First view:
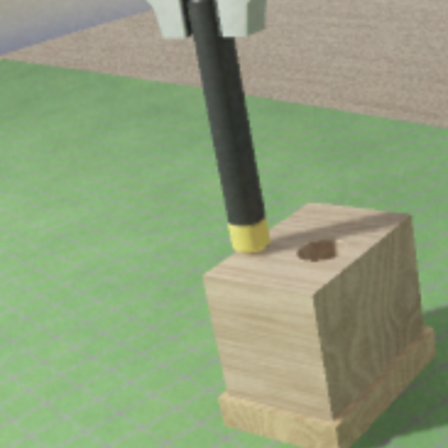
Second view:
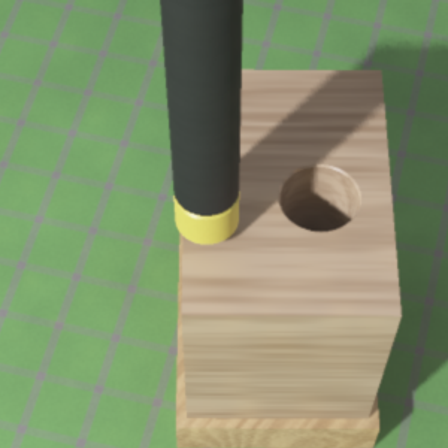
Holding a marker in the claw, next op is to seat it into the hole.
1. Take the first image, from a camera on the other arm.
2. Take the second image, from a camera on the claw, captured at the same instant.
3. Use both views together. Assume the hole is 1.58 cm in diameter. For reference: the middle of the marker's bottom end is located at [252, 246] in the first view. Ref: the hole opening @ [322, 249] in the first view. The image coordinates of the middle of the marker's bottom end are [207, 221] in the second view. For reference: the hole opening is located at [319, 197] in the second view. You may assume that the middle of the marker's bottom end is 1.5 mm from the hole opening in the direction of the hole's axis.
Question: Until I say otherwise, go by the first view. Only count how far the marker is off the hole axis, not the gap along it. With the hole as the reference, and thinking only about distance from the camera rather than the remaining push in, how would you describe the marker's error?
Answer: Further from the camera than the target

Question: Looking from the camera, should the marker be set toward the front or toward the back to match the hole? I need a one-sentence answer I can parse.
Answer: It should be set toward the front.
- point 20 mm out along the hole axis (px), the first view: [313, 190]
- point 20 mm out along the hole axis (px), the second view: [330, 127]
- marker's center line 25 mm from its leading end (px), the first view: [238, 173]
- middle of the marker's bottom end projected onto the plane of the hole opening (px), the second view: [207, 225]
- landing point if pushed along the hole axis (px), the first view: [253, 250]
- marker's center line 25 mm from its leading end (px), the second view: [204, 132]

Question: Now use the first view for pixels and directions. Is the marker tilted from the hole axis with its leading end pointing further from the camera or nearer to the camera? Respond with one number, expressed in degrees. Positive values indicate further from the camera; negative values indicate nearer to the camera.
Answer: 0

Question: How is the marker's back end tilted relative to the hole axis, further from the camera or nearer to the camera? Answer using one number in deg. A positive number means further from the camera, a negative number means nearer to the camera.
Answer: 0
